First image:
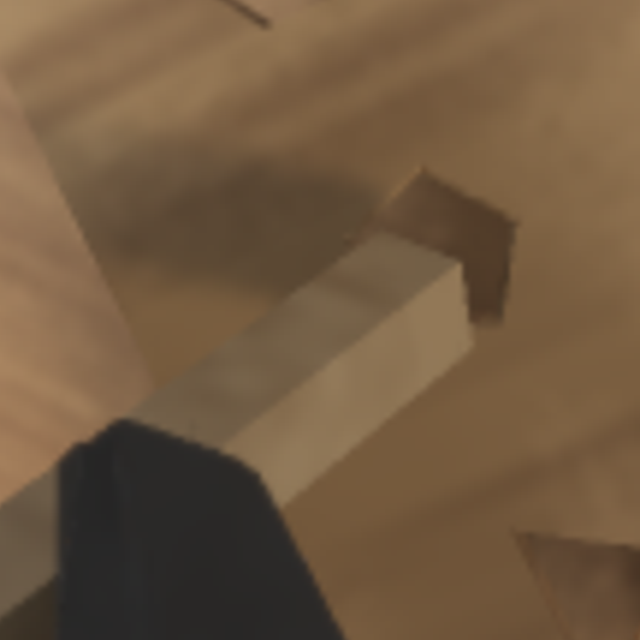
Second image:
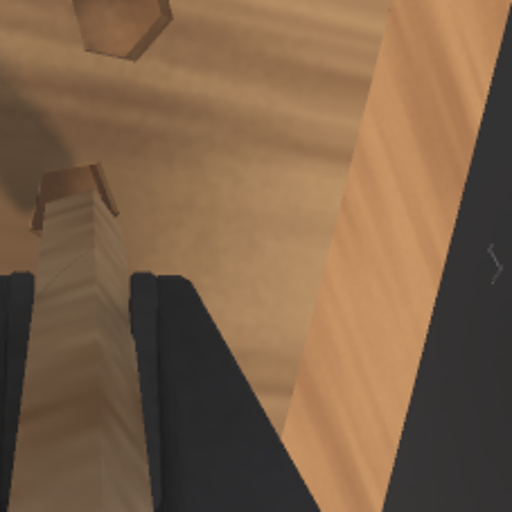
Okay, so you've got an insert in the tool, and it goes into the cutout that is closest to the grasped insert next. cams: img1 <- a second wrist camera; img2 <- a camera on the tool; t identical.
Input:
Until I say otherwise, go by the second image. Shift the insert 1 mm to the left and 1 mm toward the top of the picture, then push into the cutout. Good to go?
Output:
No. That move goes the wrong way. Swing the insert's rear end 23 degrees to the right and 4 degrees toward the bottom of the picture, pivoting on its tip. Turn it 14 degrees clockwise, as seen from its rear end. Move the insert 1 mm to the right and 1 mm toward the top of the picture. Then push it straight in.

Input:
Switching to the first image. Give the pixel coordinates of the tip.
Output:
(412, 300)

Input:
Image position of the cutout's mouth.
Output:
(434, 258)

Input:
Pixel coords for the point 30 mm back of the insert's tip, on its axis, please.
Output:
(13, 609)

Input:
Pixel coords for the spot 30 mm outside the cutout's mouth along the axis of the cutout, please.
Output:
(306, 416)

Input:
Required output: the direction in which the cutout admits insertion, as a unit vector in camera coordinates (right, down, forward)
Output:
[0.27, -0.08, 0.96]

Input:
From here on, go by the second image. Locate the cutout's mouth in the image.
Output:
(73, 206)

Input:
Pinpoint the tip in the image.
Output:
(79, 228)

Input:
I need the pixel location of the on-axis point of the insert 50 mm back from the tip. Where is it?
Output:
(76, 462)

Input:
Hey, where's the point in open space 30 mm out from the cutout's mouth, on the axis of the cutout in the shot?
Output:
(249, 325)

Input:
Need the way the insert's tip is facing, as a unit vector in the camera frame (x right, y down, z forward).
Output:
[-0.01, -0.06, 1.00]

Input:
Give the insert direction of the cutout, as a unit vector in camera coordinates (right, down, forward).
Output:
[-0.41, -0.12, 0.91]

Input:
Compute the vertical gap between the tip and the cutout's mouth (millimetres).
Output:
4 mm

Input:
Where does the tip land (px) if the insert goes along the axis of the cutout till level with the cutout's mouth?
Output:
(61, 215)

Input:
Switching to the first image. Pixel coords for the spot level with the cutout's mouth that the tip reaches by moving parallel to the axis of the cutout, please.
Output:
(425, 283)

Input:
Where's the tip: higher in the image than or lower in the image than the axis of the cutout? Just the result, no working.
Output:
lower

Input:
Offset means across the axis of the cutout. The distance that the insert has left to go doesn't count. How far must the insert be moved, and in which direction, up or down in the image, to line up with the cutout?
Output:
1 mm up
